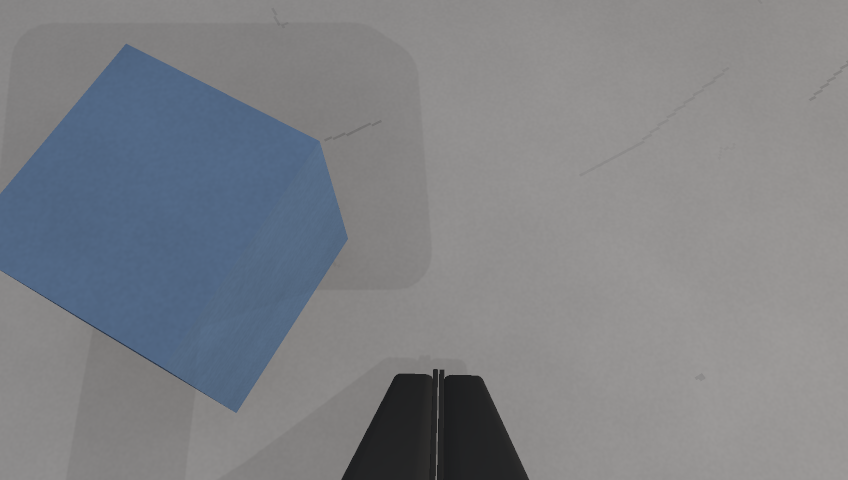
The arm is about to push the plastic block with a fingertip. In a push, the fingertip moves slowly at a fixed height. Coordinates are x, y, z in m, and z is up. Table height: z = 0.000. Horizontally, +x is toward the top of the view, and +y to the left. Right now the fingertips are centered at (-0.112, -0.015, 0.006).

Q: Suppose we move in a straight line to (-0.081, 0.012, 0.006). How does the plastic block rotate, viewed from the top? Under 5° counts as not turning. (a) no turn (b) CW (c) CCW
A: c
